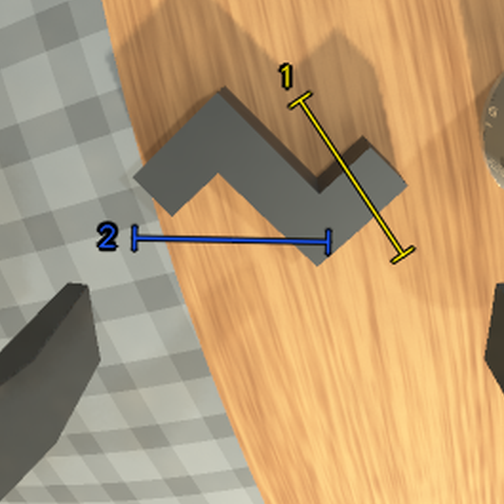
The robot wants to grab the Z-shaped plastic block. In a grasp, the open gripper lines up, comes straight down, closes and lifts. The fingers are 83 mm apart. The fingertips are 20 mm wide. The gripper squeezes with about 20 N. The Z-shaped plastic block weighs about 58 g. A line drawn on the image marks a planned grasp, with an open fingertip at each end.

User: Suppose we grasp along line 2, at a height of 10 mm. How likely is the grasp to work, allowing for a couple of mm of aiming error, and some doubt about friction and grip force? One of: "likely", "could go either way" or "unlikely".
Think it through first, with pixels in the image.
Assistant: Open fingertips: [134, 238] and [328, 242]
Way in: a finger hits the Z-shaped plastic block at [342, 231].
Answer: unlikely
